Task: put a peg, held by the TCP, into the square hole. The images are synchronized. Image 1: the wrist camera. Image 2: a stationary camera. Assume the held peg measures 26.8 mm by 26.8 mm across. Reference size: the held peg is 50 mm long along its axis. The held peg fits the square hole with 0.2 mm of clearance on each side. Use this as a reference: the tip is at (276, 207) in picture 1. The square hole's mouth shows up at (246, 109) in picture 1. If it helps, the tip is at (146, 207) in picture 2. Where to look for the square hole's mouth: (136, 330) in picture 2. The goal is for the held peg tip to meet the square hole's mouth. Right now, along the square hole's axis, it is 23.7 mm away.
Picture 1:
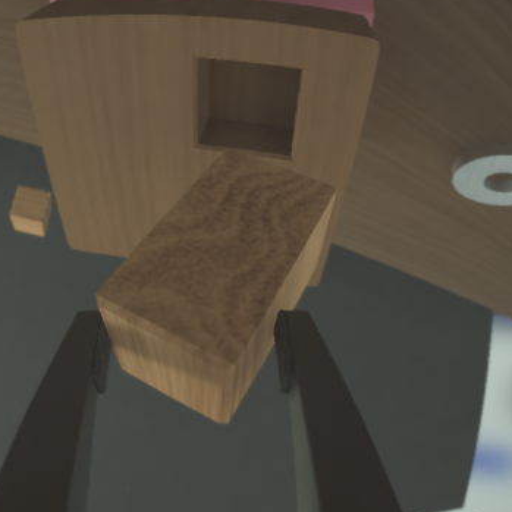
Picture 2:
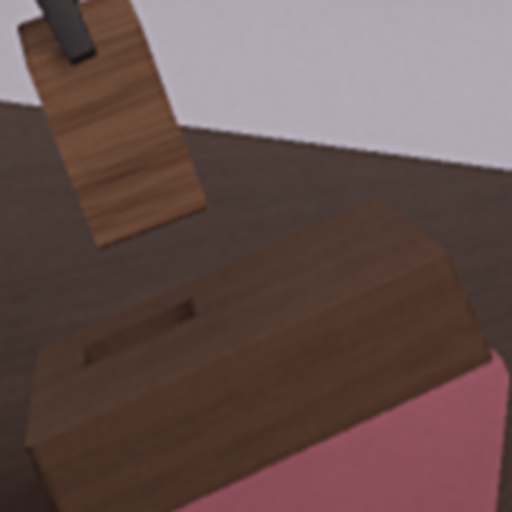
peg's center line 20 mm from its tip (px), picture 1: (239, 261)
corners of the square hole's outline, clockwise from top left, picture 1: (196, 58), (303, 70), (290, 158), (196, 145)
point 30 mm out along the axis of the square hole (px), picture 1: (229, 171)
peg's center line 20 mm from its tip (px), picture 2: (118, 134)
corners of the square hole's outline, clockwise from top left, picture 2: (82, 343), (187, 295), (193, 316), (82, 367)
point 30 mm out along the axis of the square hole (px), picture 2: (84, 212)
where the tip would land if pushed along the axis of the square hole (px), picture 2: (186, 297)
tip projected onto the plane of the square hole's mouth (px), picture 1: (283, 155)
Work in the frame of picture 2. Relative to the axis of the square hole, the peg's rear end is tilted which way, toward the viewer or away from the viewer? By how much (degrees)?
19° toward
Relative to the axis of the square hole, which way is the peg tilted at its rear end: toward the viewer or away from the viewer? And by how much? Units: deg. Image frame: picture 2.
19° toward
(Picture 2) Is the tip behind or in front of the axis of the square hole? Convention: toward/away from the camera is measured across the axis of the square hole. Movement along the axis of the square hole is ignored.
behind
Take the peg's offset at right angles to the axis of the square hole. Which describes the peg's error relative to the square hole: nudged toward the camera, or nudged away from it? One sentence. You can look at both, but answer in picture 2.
It's nudged away from the camera.
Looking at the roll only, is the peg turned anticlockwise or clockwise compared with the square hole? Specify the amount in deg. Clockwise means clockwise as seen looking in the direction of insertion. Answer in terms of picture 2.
0°
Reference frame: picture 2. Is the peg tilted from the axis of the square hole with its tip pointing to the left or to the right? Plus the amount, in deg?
3° left
